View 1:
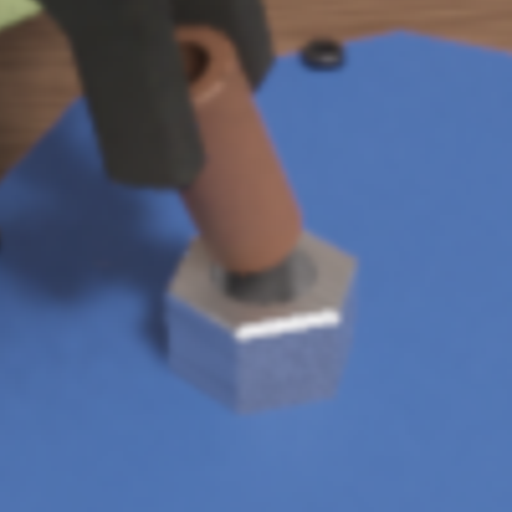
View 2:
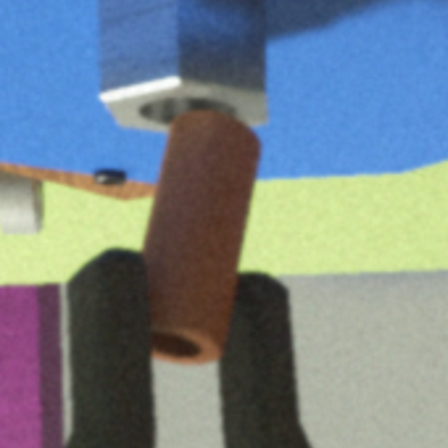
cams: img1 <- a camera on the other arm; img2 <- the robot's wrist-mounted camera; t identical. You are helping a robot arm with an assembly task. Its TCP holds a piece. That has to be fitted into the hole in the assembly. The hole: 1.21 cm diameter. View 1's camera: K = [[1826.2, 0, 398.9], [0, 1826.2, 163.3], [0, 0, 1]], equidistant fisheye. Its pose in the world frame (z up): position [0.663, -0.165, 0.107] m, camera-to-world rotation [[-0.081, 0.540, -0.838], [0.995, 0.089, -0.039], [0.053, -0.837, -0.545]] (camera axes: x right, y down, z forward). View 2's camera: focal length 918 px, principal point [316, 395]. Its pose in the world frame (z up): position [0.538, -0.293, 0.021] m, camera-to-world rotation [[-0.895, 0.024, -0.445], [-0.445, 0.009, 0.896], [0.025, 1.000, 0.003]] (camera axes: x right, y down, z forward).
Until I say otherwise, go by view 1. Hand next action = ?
Swing the piece's rear end 16 degrees right and 16 degrees away from the camera, pivoting on its tip. Shift the piece 1 mm right and 3 mm towards the camera. Then guide it straight in.
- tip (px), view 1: [253, 231]
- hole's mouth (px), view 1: [263, 272]
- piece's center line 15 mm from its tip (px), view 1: [213, 144]
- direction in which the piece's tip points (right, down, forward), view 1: [0.22, 0.63, 0.75]
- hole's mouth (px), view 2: [188, 112]
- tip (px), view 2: [215, 141]
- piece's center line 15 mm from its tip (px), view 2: [192, 248]
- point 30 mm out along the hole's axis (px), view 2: [195, 359]
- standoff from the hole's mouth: 4 mm
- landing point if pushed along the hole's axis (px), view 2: [215, 111]
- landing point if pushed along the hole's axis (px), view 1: [253, 256]
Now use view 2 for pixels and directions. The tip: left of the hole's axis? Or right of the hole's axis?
right
